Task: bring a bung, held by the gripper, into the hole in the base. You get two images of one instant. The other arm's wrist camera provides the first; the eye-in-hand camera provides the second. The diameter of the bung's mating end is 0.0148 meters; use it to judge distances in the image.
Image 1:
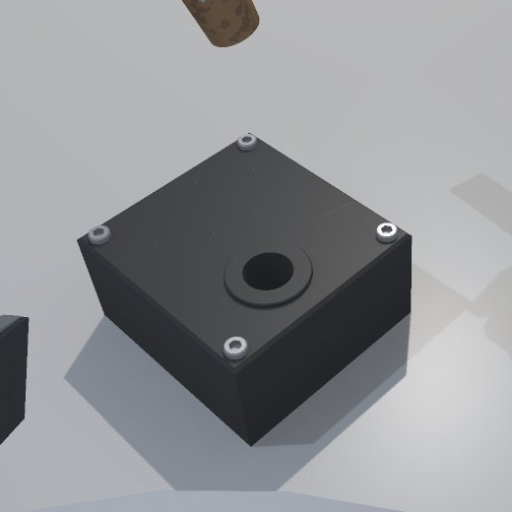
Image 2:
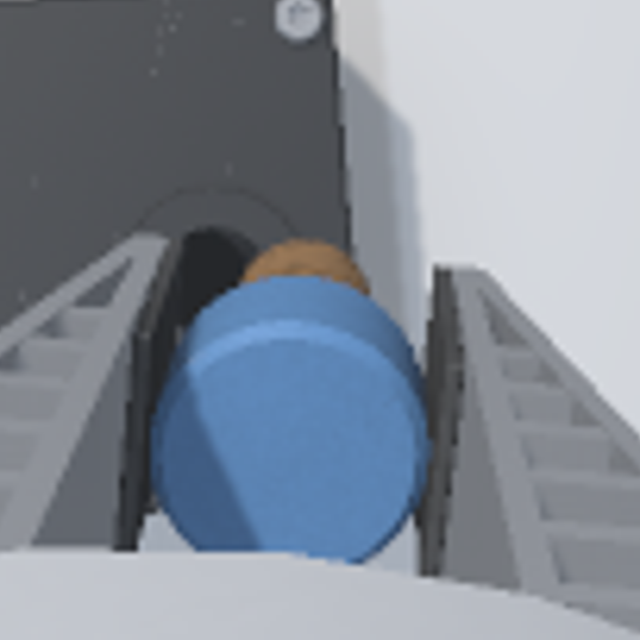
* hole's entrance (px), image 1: [268, 271]
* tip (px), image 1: [234, 28]
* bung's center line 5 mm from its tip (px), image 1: [224, 11]
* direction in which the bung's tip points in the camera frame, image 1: [0.34, 0.60, 0.73]
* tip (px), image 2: [304, 305]
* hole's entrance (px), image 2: [213, 282]
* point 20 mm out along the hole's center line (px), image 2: [224, 286]
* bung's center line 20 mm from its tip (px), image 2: [296, 381]
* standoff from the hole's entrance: 8.4 cm
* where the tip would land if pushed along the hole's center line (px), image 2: [232, 284]
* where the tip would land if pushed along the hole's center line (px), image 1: [272, 276]

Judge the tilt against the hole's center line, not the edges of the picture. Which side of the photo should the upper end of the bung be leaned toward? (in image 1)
The right.

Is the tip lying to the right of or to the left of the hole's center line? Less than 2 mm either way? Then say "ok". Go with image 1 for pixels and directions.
ok

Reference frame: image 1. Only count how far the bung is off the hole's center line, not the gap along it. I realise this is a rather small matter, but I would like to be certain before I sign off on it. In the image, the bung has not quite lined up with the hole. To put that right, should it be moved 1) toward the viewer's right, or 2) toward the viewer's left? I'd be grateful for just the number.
2

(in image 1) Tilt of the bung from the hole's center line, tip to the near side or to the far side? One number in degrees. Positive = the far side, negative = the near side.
1

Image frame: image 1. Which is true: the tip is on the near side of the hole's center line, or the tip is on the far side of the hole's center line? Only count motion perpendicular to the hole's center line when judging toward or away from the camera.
near side

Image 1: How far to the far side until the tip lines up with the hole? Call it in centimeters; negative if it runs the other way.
0.2

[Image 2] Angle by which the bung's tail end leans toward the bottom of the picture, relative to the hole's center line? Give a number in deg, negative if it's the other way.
16

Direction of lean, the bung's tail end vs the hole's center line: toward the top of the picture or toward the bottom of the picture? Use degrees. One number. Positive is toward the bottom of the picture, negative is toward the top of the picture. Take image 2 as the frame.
16
